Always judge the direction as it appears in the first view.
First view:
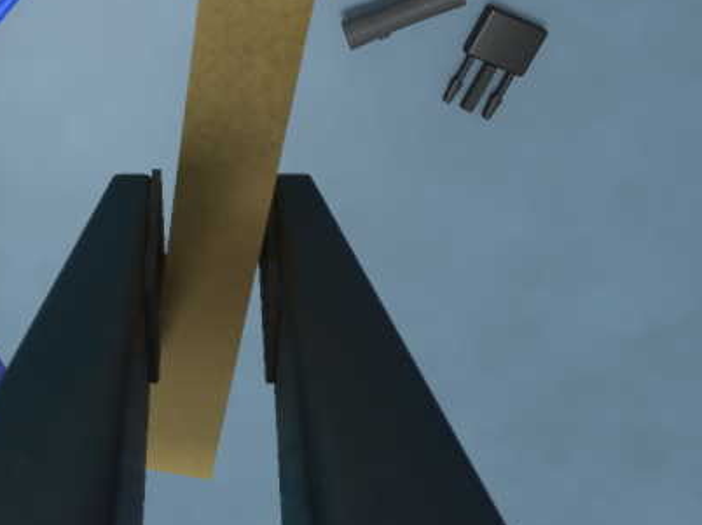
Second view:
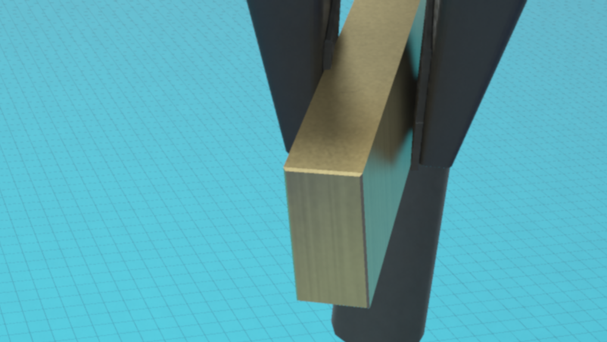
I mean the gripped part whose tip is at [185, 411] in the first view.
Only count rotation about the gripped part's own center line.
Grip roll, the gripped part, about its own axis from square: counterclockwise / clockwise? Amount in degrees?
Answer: Clockwise, 6°
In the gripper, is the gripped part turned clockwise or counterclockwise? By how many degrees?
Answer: Clockwise, 6°
